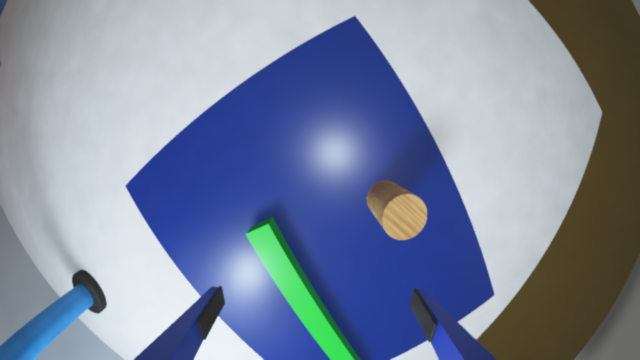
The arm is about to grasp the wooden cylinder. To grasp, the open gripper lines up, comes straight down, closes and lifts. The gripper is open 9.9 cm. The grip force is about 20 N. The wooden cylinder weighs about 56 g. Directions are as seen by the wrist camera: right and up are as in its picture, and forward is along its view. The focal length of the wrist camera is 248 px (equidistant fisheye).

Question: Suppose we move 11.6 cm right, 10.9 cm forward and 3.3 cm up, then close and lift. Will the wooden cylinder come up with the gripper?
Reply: No

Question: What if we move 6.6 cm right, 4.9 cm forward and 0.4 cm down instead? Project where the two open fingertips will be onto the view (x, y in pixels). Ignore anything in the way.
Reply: [341, 272] and [465, 263]

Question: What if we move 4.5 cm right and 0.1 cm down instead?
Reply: [308, 301] and [479, 286]
